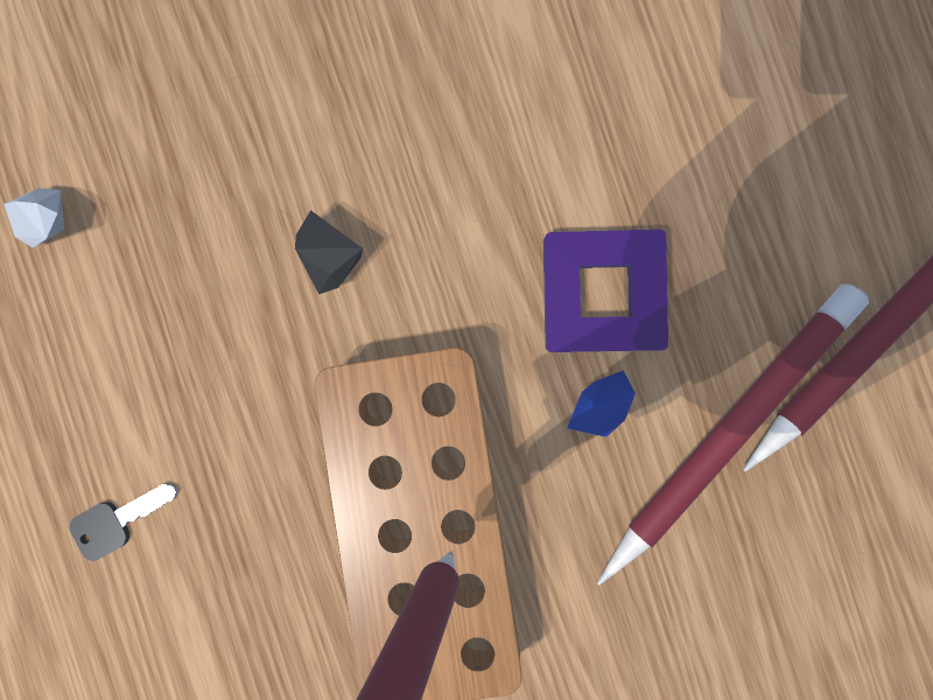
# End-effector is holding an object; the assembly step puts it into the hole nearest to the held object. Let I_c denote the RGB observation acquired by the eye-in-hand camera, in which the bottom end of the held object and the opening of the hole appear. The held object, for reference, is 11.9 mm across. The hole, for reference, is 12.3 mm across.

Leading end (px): (451, 552)
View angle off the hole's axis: 15°
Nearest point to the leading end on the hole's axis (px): (454, 544)
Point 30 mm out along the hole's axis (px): (453, 552)
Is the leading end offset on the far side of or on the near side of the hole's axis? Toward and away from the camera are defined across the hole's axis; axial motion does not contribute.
Far side
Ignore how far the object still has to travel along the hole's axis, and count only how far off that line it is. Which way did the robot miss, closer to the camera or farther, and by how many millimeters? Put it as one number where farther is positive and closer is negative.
+3.1 mm
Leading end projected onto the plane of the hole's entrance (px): (455, 535)
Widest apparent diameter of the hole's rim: 34 px
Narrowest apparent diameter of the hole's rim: 34 px
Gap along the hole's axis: 21.1 mm
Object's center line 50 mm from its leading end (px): (423, 620)
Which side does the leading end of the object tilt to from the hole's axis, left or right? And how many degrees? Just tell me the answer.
Right, 4°
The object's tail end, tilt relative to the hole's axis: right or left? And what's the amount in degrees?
Left, 4°
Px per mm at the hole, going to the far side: 2.8
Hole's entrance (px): (458, 526)
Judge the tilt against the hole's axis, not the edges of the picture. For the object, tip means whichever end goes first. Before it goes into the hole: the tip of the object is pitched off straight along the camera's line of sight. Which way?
Toward the lens
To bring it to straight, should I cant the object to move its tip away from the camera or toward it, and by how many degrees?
Tip away from the camera, 3°
